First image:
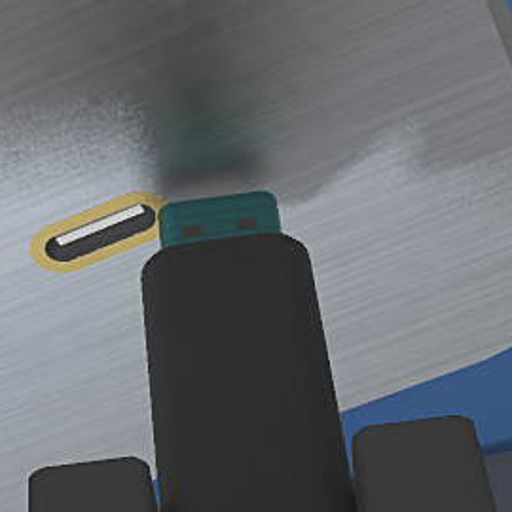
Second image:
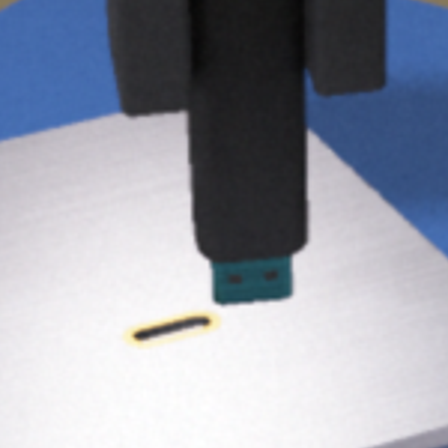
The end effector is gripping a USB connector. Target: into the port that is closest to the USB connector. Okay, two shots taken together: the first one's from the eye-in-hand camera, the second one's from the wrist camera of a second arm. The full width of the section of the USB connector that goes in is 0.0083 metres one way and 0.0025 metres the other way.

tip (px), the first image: (216, 207)
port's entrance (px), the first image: (100, 232)
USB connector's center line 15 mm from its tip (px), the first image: (239, 372)
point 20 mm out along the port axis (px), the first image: (119, 452)
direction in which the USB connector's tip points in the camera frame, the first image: [-0.06, -0.68, 0.73]
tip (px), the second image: (252, 298)
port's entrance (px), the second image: (172, 328)
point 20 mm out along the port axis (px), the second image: (166, 152)
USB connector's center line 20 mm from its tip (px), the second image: (246, 123)
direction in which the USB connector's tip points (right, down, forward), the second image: [0.11, 0.80, 0.59]
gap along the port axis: 1 mm
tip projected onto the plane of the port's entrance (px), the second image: (252, 310)
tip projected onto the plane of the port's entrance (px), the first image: (214, 193)
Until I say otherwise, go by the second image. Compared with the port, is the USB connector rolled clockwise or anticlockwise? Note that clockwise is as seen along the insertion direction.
clockwise
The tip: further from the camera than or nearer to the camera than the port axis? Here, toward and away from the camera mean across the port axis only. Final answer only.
further
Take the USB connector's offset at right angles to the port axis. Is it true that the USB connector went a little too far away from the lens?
Yes
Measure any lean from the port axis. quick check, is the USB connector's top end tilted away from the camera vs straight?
no
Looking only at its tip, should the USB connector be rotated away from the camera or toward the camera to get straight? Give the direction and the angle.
Toward the camera, 2°
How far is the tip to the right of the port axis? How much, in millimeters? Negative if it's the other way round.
8
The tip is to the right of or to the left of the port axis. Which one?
right
